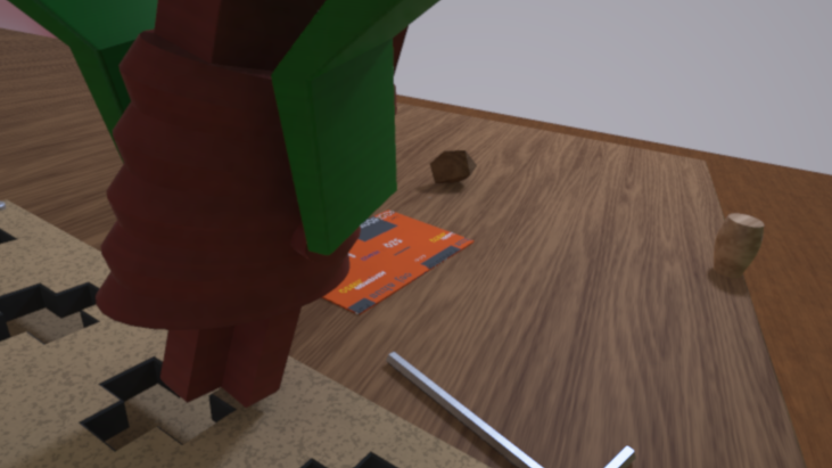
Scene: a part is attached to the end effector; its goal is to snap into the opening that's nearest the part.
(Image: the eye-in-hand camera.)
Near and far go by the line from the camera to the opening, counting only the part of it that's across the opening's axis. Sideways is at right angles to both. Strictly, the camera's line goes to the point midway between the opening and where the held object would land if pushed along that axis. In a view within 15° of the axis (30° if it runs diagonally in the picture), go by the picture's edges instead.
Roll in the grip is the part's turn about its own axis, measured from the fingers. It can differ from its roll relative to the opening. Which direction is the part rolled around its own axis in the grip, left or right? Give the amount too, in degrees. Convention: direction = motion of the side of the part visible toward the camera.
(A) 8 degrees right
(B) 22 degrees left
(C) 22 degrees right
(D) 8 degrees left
D

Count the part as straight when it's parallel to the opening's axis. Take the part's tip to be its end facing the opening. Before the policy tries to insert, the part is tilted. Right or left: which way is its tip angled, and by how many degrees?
Left, 13 degrees

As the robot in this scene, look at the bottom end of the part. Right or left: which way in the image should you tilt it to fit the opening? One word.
right

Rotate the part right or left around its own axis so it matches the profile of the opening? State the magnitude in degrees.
0 degrees

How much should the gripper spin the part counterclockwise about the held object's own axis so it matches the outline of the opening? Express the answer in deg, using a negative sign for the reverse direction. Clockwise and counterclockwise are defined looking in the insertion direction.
0

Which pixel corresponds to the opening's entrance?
[166, 396]

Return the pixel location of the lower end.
[225, 370]

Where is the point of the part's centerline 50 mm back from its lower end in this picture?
[273, 151]

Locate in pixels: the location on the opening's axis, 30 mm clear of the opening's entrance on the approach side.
[145, 272]

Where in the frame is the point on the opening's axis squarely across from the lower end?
[163, 376]

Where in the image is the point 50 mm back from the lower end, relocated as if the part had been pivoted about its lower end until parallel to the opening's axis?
[200, 139]

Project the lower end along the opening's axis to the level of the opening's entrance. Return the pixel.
[227, 390]
